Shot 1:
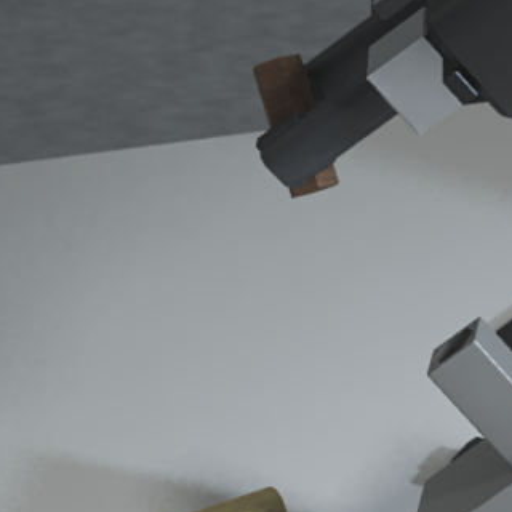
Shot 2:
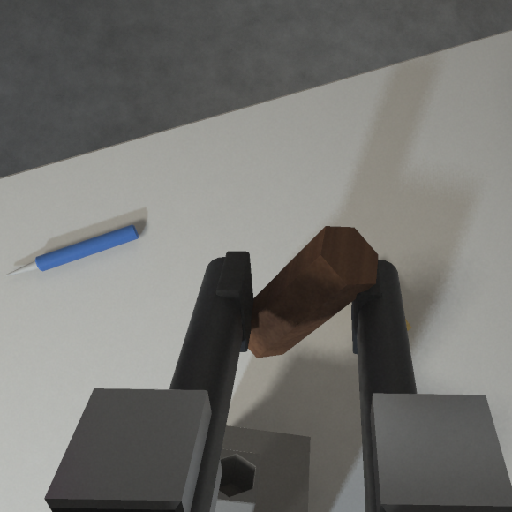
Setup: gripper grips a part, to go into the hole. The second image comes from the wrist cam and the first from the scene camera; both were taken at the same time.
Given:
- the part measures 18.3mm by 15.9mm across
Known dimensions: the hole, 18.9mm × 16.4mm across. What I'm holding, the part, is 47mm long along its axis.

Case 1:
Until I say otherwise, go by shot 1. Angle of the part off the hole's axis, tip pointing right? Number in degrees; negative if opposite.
-25

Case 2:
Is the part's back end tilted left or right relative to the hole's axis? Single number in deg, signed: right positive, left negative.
+25

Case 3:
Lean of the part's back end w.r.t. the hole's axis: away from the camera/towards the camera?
away

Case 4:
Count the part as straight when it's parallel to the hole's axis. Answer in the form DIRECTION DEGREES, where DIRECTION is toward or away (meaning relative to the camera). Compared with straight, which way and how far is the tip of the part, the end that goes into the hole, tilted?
toward 14

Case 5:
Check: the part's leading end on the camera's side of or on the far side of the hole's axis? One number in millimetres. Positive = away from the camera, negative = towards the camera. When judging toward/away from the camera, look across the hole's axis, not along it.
+2

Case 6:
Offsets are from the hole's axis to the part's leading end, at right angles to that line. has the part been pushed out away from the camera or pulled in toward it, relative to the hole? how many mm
pushed out away from the camera, 2 mm
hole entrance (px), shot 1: (453, 345)
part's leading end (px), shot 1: (315, 190)
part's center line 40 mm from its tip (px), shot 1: (281, 79)
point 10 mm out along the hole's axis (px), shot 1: (434, 324)
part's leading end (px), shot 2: (262, 331)
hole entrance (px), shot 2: (232, 474)
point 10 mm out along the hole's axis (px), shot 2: (235, 458)
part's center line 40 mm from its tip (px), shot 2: (335, 267)
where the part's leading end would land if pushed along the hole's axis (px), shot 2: (237, 474)
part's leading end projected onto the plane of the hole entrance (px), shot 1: (453, 342)

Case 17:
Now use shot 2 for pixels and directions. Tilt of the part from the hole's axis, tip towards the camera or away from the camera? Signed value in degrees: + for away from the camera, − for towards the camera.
+19

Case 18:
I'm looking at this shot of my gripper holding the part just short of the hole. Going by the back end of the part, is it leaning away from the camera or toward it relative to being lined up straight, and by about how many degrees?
Toward the camera, 19°
